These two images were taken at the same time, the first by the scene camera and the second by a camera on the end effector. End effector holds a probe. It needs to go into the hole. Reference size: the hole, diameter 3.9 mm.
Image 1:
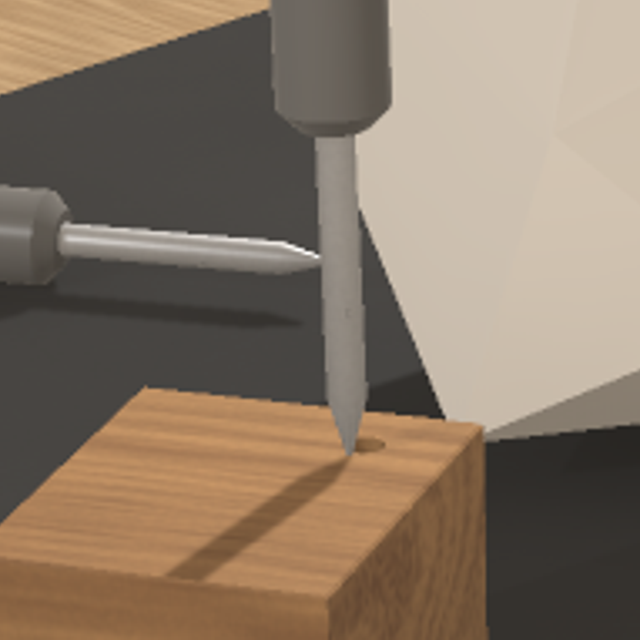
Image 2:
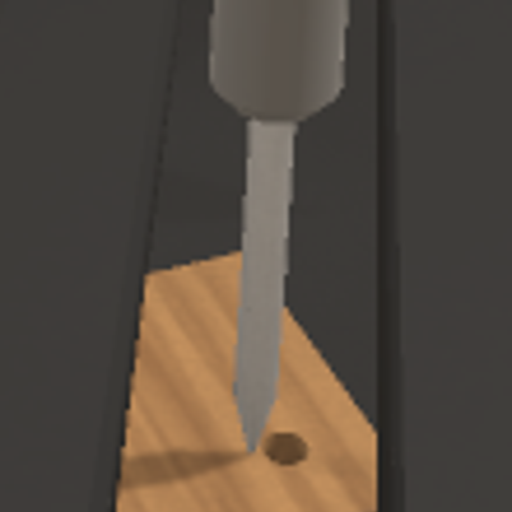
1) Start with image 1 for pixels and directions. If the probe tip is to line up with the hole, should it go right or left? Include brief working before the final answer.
Leading end at [349, 454], hole at [364, 445]
Gap along the axis ≈ 0.2 mm
Pushed straight in, it lands at [349, 456]
Its miss has a component of 15.0 px left
Scale that way ≈ 11.07 px/mm
Offset = 15.0 / 11.07 = 1.4 mm
Final answer: right

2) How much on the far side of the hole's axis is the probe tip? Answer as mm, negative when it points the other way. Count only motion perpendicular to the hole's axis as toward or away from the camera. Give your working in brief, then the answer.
Image 1: leading end at [349, 454], hole at [364, 445]
Image 2: leading end at [251, 452], hole at [285, 448]
Let g be the gap along the axis, d the offset away from image 1's camera, and s the offset to the right in image 1
s ≈ -1.4 mm
In image 1 it looks -0.8 mm out along the axis: 0.93 g + 0.37 d = -0.8
In image 2 it looks -2.7 mm across the axis (right is positive): 0.65 d + 0.76 s = -2.7
Solving: g = 0.1 mm, d = -2.5 mm
Final answer: -2.5

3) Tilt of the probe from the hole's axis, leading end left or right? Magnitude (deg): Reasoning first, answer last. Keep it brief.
Leading end at [349, 454]
30 mm back along its center line: [335, 136]
If it were straight, that would be at [343, 139]
The difference has a component of 8.0 px left
At about 11.21 px/mm, that's 8.0 / 11.21 = 0.7 mm
Its back end leans asin(0.7 / 30) = 1° that way, so its leading end points right
Final answer: right, 1°

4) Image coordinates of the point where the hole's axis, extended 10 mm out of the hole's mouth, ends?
[362, 341]

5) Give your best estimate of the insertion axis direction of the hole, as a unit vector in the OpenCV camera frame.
[0.00, 0.98, 0.21]

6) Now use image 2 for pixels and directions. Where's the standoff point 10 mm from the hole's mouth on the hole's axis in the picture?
[292, 340]

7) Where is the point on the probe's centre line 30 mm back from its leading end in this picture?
[273, 113]

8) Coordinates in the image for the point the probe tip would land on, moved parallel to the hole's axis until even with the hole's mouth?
[251, 454]

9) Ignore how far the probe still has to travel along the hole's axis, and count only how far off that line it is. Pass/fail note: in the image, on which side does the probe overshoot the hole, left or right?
Left

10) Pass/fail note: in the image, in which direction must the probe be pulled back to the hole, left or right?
Right

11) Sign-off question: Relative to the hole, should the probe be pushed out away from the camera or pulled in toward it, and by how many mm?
Out away from the camera, 1.1 mm

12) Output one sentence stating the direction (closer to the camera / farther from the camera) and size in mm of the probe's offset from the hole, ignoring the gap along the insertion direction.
The probe is 1.1 mm closer to the camera.

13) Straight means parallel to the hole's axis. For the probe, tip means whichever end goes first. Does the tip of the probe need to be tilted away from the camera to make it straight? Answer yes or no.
yes

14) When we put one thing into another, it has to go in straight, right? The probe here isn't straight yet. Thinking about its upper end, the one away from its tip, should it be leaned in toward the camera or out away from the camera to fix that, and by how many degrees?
In toward the camera, 2 degrees.
